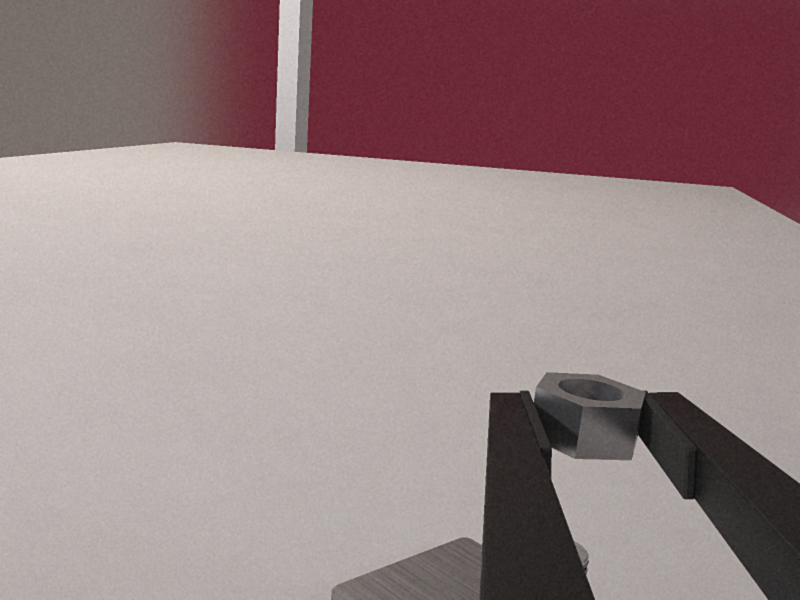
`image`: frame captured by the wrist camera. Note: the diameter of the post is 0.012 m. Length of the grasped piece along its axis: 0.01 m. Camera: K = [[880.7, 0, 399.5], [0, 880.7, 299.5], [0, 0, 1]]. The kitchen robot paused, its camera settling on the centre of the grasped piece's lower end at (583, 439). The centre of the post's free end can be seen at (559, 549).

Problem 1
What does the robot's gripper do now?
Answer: Tilt the grasped piece's top 2 degrees left, pivoting on its bottom. Move the grasped piece 2.1 mm left and 2.0 mm closer to the camera. Then guide it straight on.
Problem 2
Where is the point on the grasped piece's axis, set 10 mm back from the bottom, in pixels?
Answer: (591, 390)
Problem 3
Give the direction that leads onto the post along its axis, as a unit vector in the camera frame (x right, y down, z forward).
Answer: [-0.06, 0.97, 0.23]
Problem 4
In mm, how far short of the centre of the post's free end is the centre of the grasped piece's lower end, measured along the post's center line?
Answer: 22.6 mm
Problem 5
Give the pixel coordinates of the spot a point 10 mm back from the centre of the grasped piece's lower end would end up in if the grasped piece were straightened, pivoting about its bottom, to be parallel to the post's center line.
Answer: (589, 390)
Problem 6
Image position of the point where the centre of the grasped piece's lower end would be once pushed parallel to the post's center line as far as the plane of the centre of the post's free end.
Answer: (570, 547)
